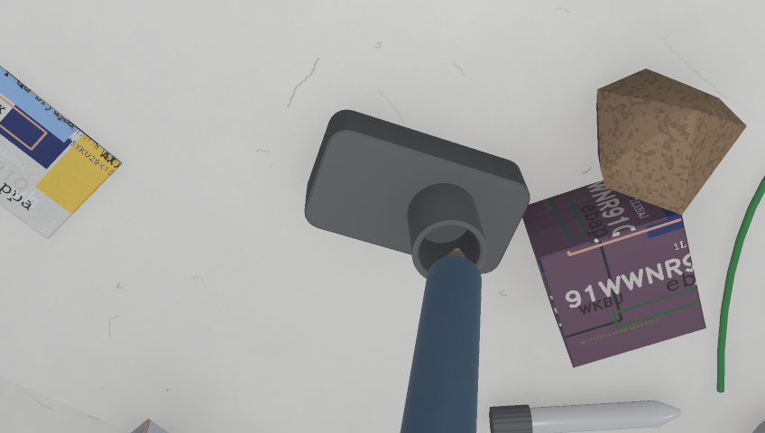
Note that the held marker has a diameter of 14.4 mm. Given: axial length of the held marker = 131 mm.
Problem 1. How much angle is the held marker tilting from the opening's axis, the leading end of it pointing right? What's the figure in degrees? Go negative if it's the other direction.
7

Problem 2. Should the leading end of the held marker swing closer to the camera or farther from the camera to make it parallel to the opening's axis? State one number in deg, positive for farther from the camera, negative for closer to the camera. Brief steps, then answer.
Leading end at (457, 250)
50 mm back along its center line: (447, 341)
If it were straight, that would be at (481, 362)
The difference has a component of 24.8 px closer to the camera
At about 3.43 px/mm, that's 24.8 / 3.43 = 7.2 mm
Its back end leans asin(7.2 / 50) = 8° that way, so its leading end points farther from the camera
Answer: -8
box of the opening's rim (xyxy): [418, 226, 480, 278]
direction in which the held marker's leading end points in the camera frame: [0.13, -0.38, 0.92]
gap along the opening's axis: 1.2 mm
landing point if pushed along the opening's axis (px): (456, 247)
